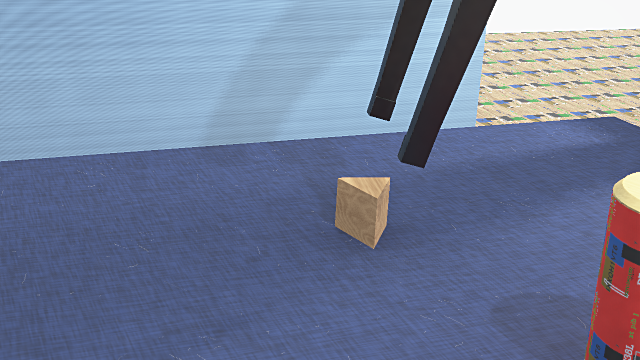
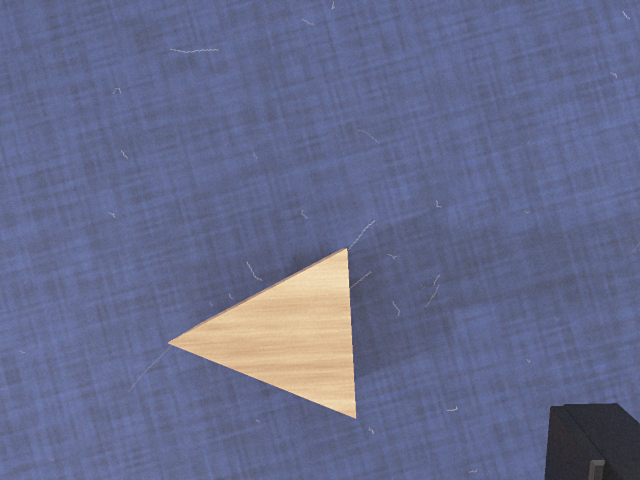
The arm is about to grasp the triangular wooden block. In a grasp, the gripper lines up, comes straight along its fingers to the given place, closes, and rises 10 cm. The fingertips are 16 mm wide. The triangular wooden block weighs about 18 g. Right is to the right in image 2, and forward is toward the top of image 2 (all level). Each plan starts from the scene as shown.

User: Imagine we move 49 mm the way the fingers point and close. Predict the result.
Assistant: It's held firmly, and lifts cleanly.

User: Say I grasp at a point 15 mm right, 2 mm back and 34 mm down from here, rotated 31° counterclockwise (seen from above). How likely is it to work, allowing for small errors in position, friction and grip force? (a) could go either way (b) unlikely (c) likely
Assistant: b

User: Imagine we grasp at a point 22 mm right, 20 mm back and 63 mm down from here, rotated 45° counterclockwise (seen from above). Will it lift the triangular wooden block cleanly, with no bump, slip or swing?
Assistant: No

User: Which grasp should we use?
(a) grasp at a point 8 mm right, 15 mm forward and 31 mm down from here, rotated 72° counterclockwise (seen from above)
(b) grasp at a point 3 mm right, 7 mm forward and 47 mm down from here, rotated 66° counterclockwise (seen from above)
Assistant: (b)

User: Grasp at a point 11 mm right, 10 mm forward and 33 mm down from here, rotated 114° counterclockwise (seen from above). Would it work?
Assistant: No

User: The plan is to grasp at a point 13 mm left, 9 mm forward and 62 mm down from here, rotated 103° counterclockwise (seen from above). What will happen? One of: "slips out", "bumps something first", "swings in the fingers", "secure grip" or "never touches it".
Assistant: secure grip

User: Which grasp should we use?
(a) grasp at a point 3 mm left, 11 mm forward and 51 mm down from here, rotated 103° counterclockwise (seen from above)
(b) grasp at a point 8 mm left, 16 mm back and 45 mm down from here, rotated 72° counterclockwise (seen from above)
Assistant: (a)

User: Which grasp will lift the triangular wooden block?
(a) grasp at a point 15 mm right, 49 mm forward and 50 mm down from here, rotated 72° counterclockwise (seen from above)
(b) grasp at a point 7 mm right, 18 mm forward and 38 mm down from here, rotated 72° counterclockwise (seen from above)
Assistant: (b)

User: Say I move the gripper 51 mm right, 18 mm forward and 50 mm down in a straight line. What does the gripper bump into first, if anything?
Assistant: The triangular wooden block
